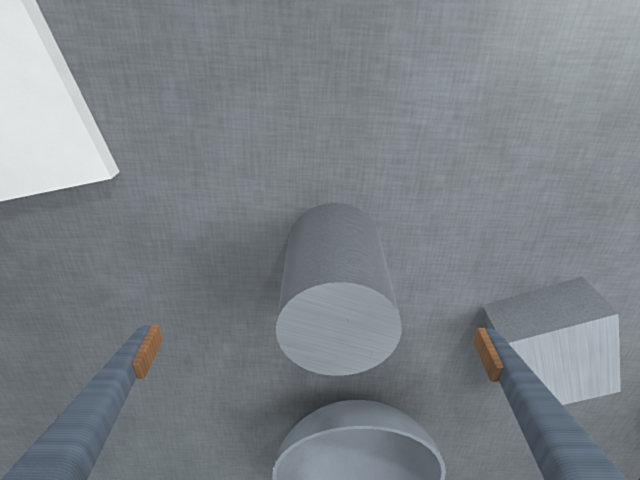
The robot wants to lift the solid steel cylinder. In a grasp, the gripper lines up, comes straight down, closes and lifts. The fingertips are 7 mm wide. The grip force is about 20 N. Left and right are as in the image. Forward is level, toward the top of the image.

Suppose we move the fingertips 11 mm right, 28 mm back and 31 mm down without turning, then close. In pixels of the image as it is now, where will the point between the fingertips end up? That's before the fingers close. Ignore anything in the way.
[344, 329]

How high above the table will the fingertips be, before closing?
68 mm

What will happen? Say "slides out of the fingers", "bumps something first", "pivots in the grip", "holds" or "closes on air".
holds

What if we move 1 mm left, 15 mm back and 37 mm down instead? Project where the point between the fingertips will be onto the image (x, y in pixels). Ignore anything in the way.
[316, 299]

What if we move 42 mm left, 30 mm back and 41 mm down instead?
[227, 318]

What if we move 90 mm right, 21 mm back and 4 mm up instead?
[576, 386]

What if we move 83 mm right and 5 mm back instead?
[564, 344]
